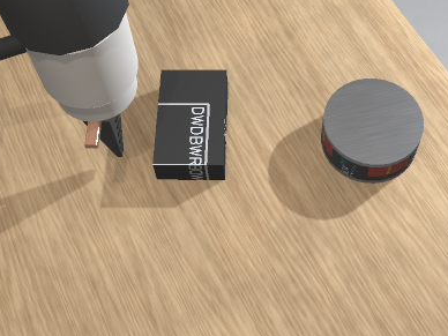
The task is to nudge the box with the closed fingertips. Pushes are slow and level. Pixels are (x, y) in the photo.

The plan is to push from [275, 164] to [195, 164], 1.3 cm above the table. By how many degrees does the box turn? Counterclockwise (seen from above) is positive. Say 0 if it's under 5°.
-21
